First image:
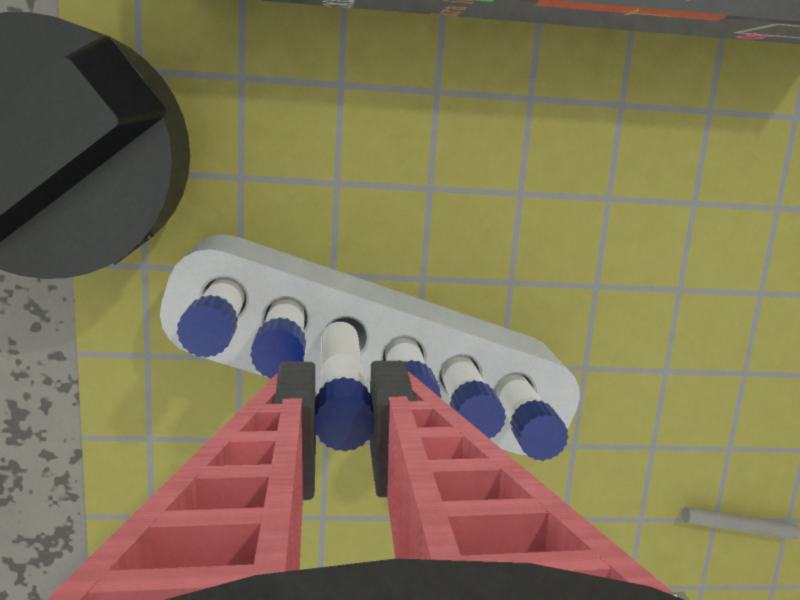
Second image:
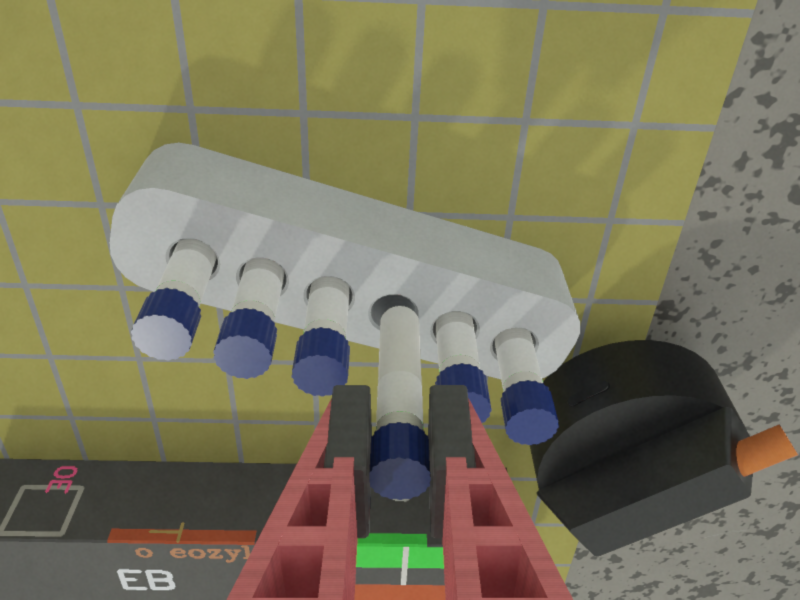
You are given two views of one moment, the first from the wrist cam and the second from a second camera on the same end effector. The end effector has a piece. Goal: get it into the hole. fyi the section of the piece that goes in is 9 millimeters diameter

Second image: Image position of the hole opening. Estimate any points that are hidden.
(393, 314)
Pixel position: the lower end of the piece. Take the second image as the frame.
(399, 320)
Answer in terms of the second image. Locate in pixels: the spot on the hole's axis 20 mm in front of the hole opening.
(393, 372)
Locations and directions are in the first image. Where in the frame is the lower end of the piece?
(339, 337)
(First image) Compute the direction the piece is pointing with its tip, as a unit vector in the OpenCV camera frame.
[-0.10, -0.28, 0.95]
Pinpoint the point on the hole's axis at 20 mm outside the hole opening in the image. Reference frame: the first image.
(347, 366)
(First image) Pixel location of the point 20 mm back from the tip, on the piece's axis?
(341, 368)
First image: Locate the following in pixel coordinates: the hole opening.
(345, 338)
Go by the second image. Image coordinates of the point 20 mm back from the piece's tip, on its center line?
(399, 377)
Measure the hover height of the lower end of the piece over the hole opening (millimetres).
1.5
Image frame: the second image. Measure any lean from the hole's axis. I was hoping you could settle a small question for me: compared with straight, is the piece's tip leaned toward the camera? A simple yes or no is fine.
No
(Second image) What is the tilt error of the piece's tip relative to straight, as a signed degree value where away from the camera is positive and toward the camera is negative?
+2°
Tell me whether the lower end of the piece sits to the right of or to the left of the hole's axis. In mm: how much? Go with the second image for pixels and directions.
1.5 mm right
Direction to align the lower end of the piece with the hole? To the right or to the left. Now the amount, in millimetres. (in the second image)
1.5 mm left
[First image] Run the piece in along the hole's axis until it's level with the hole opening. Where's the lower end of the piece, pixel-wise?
(339, 336)
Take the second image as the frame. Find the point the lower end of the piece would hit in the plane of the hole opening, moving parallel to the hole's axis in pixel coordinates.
(399, 316)
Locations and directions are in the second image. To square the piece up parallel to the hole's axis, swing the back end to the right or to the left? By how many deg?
1° right
